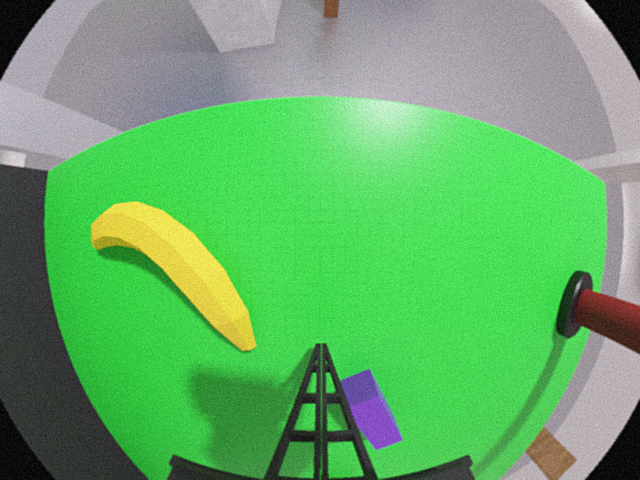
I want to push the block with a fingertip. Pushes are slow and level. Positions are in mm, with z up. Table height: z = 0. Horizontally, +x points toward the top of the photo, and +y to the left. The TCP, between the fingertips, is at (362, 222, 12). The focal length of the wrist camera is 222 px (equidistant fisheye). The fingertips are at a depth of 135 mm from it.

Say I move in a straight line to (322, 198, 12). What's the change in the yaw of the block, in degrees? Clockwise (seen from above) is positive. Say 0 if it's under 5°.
0

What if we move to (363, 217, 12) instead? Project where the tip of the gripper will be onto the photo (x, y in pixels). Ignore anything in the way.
(328, 344)

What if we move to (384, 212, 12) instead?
(335, 316)
